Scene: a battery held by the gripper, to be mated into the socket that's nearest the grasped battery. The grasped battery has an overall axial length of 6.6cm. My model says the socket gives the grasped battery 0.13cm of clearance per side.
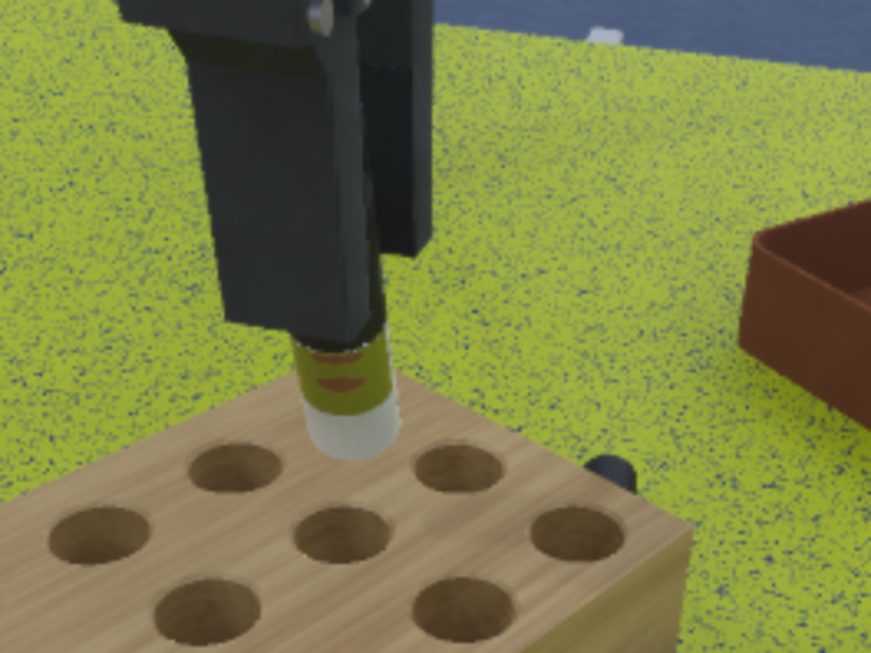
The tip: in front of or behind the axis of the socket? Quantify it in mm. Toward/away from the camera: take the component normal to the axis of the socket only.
1.7 mm in front
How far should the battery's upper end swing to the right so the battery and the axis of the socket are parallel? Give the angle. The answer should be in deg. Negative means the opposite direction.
4.1
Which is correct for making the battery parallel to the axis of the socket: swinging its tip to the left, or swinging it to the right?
Left
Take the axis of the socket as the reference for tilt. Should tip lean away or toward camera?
toward
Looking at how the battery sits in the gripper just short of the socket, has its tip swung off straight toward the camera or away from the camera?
Its tip has swung 16.4° away from the camera.
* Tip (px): (354, 426)
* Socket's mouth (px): (342, 531)
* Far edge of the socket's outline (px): (340, 503)
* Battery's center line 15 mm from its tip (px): (346, 374)
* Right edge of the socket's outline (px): (391, 528)
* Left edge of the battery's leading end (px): (308, 430)
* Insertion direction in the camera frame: [-0.06, 0.75, 0.66]
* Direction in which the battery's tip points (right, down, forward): [-0.04, 0.53, 0.85]
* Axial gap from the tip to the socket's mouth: 27.1 mm
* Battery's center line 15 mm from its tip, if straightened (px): (350, 360)
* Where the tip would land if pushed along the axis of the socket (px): (361, 535)
